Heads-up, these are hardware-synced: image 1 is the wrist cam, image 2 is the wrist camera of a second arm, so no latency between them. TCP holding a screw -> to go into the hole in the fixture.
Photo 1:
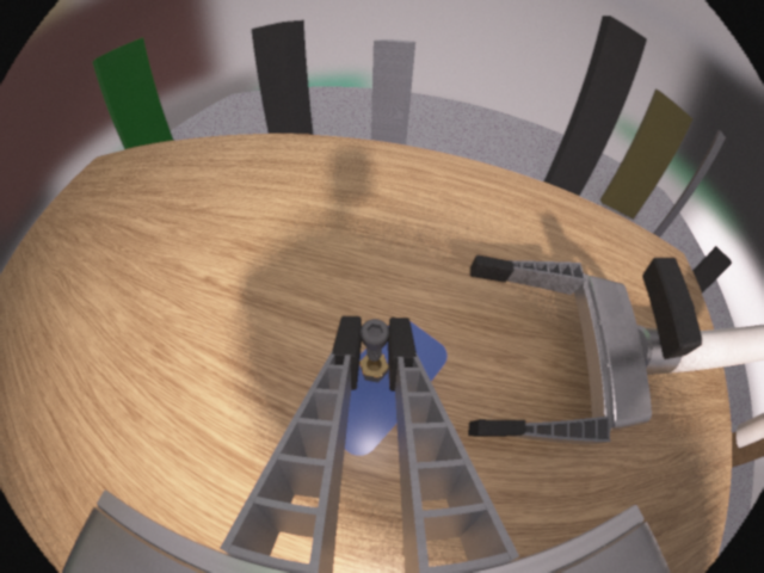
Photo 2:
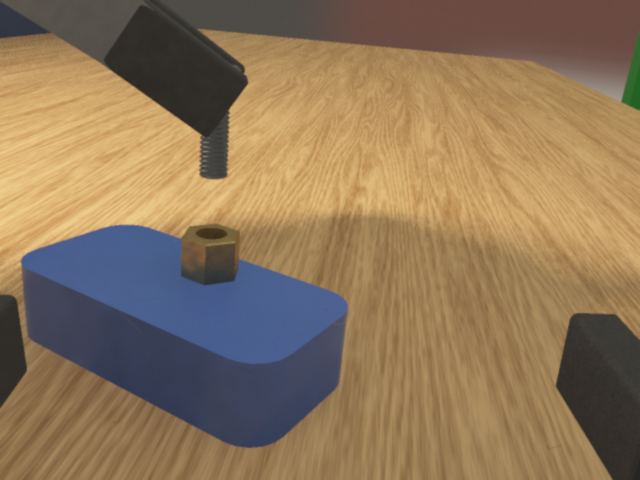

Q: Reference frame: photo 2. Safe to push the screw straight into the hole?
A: Yes. It's lined up and straight, so push it straight in.
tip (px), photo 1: (374, 354)
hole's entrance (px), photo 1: (374, 364)
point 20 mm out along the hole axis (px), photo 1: (374, 352)
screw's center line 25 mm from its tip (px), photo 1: (374, 335)
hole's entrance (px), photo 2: (211, 233)
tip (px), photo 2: (213, 175)
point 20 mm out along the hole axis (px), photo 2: (213, 164)
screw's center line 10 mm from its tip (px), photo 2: (214, 139)
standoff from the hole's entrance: 17.0 mm
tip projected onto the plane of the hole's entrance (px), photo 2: (211, 233)
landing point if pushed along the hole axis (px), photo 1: (373, 364)
